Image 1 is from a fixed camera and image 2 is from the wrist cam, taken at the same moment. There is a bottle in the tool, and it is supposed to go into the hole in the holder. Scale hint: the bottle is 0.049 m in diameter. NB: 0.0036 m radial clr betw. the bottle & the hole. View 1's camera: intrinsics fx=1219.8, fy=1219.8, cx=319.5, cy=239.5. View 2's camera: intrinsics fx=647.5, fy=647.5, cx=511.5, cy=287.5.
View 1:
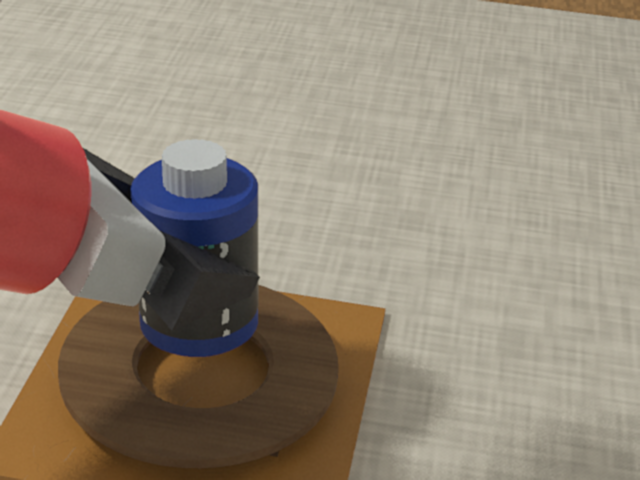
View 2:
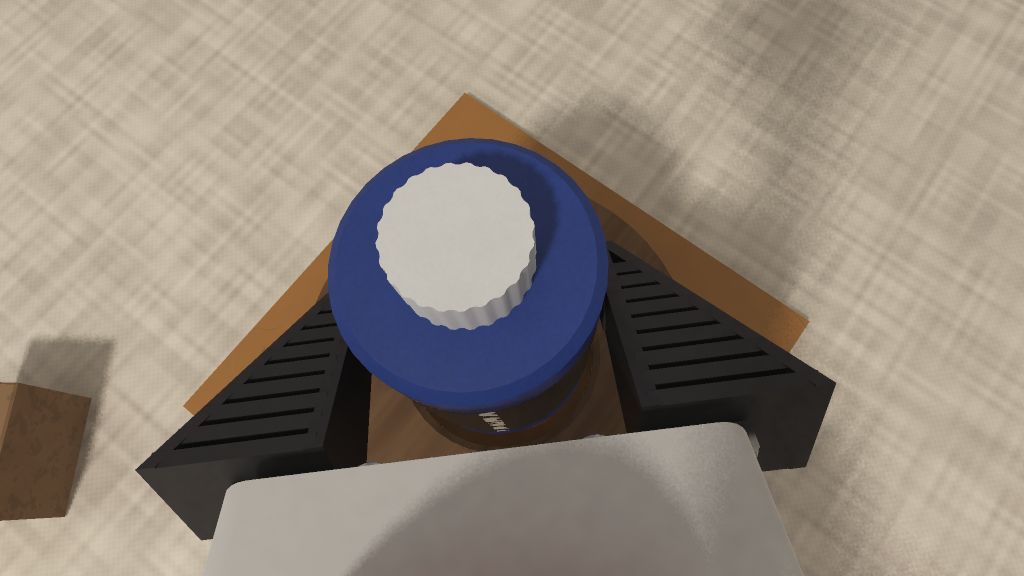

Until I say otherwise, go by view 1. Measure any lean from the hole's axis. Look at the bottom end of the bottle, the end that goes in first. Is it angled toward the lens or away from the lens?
toward
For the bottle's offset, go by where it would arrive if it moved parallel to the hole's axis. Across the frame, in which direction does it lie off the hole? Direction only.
left
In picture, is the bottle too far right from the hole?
No
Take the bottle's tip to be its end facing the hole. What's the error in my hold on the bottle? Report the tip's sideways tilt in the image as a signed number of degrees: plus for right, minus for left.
2°
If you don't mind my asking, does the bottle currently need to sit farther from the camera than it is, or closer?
farther
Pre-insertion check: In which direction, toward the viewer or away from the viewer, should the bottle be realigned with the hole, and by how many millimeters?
Away from the viewer, 1 mm
